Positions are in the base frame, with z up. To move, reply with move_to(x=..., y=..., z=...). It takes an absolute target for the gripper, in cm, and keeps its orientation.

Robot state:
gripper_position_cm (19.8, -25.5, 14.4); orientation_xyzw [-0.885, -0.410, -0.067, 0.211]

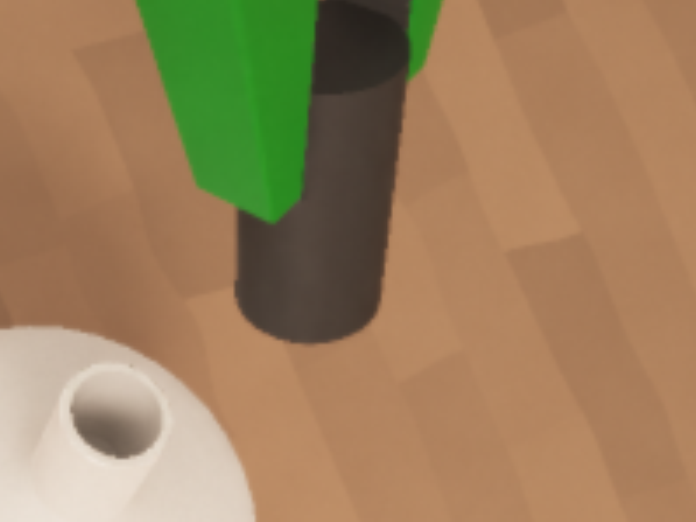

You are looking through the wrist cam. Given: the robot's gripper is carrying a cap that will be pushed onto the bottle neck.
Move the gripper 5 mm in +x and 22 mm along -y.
move_to(x=20.3, y=-27.7, z=14.4)
